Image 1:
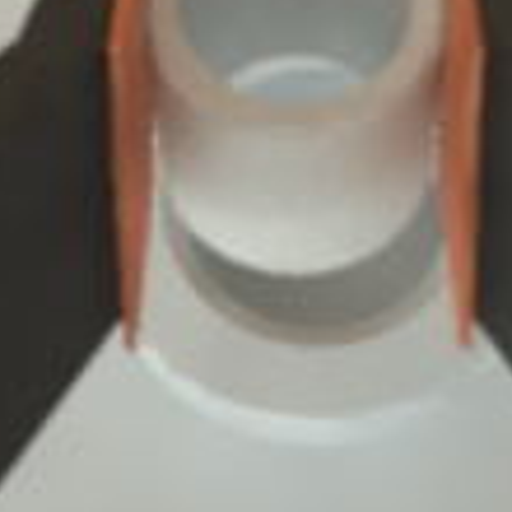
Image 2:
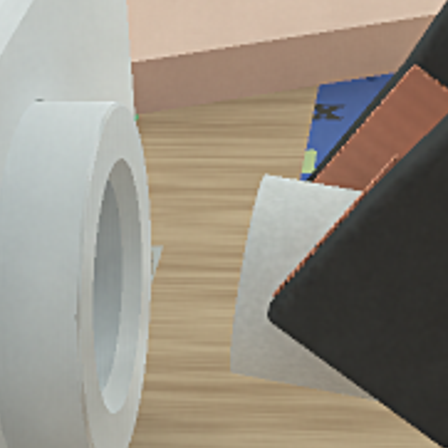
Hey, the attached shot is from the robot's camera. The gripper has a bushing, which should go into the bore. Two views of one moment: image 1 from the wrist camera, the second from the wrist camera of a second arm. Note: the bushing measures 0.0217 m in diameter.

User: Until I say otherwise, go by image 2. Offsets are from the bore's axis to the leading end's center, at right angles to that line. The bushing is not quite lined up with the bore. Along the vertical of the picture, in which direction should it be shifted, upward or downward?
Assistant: Downward
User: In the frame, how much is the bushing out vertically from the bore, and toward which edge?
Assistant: 2 mm, toward the top edge
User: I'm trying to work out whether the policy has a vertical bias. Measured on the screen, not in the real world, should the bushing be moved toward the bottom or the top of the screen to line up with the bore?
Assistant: Bottom
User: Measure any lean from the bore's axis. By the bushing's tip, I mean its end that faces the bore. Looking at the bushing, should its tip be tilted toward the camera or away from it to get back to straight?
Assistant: away
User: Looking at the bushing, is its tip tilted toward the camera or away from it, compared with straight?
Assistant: toward
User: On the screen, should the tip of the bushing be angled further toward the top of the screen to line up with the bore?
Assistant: No
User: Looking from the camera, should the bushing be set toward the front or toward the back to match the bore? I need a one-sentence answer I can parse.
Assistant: It should be set toward the front.
